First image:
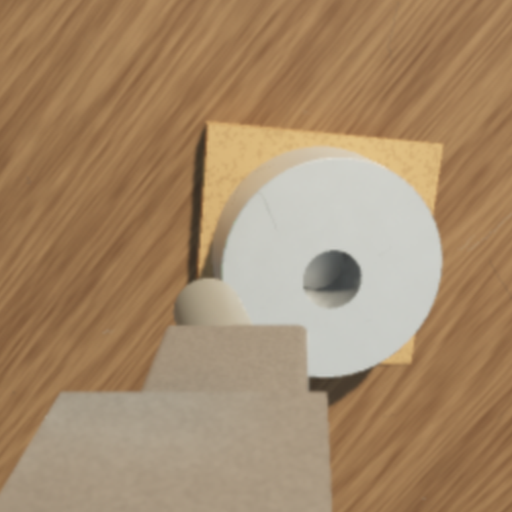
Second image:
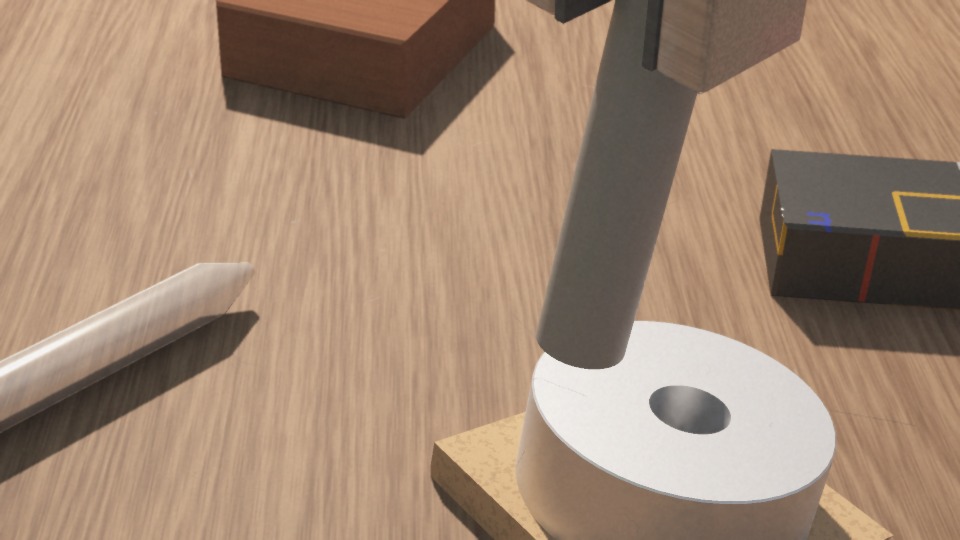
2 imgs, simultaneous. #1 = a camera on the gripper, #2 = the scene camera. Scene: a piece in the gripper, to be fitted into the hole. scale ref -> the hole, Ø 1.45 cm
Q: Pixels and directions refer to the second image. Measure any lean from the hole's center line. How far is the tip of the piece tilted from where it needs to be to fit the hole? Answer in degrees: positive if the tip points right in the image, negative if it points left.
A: -2.1°
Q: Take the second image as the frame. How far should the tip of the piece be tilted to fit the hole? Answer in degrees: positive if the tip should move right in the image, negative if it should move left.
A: +2.1°
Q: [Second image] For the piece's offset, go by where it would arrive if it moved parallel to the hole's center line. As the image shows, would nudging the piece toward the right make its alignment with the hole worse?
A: No
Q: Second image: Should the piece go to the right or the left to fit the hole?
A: It should go to the right.
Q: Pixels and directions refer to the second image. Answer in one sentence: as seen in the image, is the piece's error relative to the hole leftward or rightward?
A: Its error is leftward.
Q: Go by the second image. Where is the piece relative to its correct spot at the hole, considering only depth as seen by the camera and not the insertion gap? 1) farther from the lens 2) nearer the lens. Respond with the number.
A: 2
